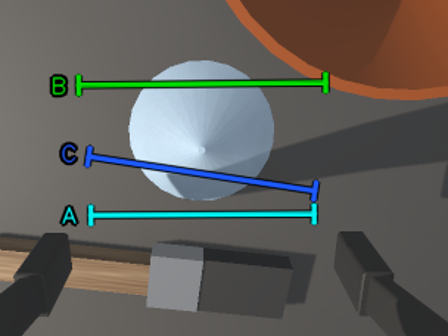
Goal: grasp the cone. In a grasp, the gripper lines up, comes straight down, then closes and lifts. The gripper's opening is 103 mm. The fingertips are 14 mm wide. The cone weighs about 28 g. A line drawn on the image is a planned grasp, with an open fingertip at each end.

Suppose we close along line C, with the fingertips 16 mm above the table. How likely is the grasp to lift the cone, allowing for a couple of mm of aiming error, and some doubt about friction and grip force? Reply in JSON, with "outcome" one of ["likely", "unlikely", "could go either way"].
{"outcome": "unlikely"}
